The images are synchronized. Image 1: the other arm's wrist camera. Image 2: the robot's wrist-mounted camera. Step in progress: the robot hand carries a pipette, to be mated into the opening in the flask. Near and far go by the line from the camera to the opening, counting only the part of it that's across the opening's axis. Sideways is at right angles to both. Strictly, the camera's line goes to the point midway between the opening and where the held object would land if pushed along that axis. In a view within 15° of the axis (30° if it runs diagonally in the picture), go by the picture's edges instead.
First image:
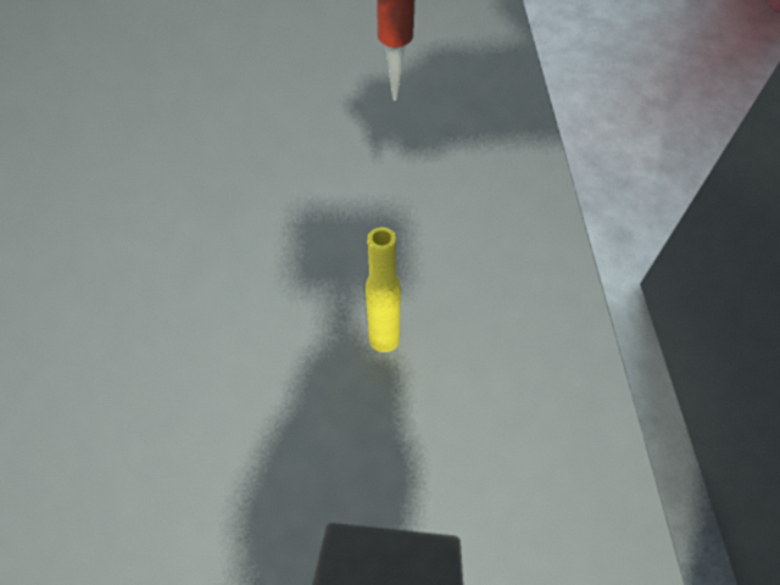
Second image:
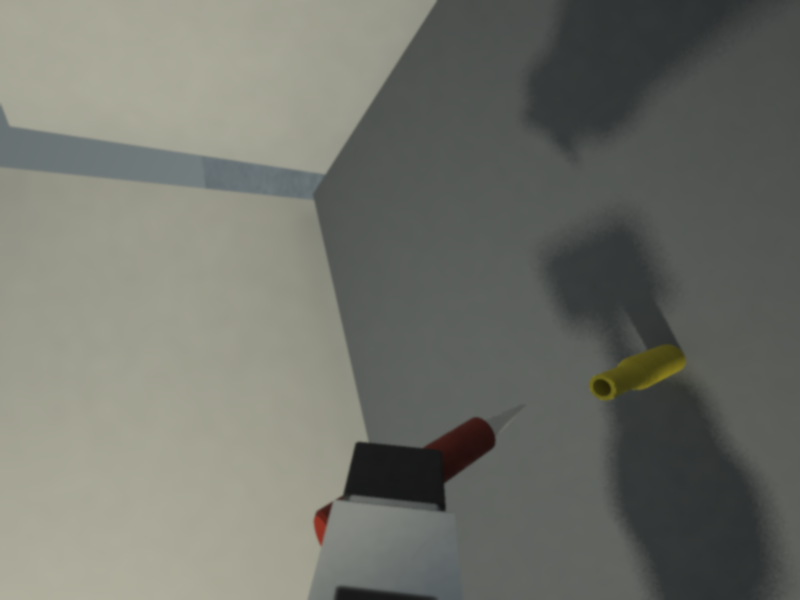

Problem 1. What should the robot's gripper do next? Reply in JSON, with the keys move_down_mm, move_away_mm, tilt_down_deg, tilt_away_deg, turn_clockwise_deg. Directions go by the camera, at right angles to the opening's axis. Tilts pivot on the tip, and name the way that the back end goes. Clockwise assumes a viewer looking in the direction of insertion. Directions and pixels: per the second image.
{"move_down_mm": 6.0, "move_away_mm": 7.9, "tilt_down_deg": -7, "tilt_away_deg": -1, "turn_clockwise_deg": 0}
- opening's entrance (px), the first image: [381, 237]
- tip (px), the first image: [394, 98]
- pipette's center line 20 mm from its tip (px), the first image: [395, 57]
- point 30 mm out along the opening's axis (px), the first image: [380, 196]
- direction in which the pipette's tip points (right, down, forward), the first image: [0.00, 0.45, 0.89]
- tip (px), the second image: [524, 405]
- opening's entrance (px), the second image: [601, 387]
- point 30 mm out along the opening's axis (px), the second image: [574, 399]
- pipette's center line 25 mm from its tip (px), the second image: [488, 428]
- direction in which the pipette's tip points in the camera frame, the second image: [0.76, -0.18, 0.62]
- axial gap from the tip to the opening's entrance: 77.2 mm
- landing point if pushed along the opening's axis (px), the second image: [608, 372]
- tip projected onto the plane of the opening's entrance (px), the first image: [394, 226]
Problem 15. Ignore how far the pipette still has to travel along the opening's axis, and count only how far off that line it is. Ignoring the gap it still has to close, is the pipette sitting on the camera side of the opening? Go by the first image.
No
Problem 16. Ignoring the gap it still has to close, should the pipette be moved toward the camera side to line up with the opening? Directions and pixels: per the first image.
Yes
